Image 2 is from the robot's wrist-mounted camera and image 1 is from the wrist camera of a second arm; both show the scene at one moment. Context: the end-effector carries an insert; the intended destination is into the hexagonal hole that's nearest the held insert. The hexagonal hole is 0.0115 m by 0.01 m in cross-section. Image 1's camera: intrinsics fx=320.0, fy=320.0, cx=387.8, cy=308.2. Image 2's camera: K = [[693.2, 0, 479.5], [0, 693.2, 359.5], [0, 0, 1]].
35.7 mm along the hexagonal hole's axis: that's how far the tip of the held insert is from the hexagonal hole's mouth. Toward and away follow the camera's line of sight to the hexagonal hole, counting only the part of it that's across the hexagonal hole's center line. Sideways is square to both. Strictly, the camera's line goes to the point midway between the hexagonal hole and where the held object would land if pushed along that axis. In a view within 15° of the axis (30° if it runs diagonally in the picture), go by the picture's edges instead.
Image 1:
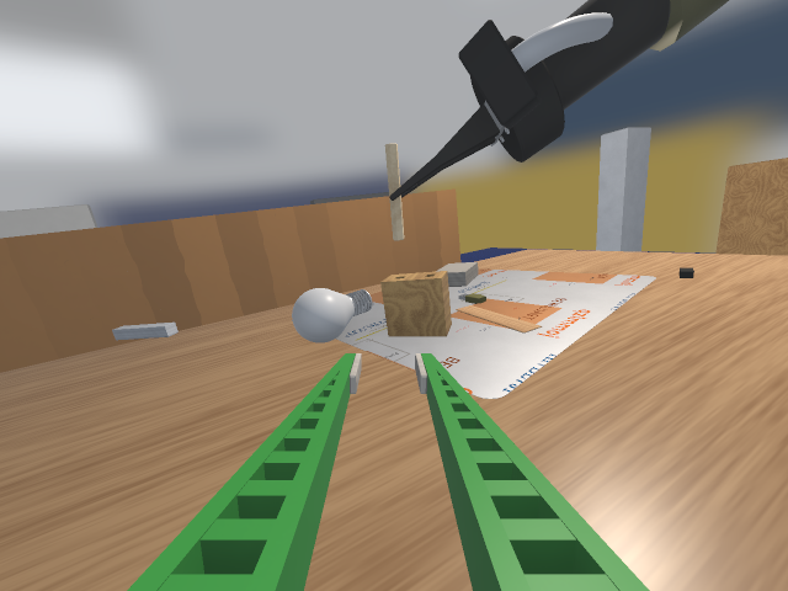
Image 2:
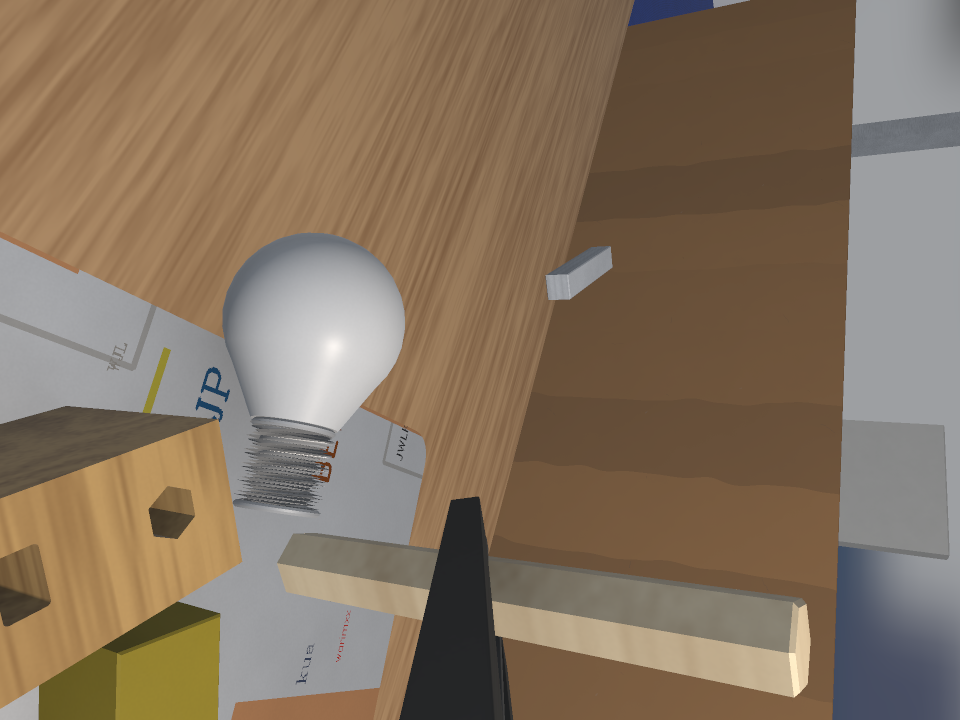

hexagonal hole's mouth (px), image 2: (172, 512)
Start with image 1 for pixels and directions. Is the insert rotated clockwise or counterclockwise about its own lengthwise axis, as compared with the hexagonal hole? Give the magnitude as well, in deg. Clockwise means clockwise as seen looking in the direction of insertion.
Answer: counterclockwise, 6°
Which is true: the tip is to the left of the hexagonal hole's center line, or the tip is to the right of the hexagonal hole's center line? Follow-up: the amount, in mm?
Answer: right, 3 mm
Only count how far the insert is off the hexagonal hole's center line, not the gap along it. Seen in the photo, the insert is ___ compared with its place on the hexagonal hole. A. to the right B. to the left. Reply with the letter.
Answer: A
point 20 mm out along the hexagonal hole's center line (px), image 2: (243, 526)
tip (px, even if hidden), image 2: (299, 561)
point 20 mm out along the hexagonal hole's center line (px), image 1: (397, 256)
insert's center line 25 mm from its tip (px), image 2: (411, 580)
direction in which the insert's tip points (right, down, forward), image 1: [0.09, 0.93, 0.37]
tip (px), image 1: (398, 239)
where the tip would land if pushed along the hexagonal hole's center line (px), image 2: (165, 533)
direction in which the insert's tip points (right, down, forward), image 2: [-0.83, 0.04, 0.55]
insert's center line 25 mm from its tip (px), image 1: (396, 212)
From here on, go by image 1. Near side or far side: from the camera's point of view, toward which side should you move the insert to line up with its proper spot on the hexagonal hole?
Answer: Near side
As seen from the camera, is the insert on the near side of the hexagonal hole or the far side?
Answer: far
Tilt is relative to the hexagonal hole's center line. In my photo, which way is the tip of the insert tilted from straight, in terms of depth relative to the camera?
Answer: Away from the camera
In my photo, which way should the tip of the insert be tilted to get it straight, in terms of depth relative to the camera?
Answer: Toward the camera
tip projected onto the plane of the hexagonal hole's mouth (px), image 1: (403, 276)
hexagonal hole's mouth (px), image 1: (400, 277)
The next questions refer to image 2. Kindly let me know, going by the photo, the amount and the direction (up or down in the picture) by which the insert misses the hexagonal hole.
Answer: Down, 4 mm
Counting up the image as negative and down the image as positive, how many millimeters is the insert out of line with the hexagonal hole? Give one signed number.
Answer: +4 mm
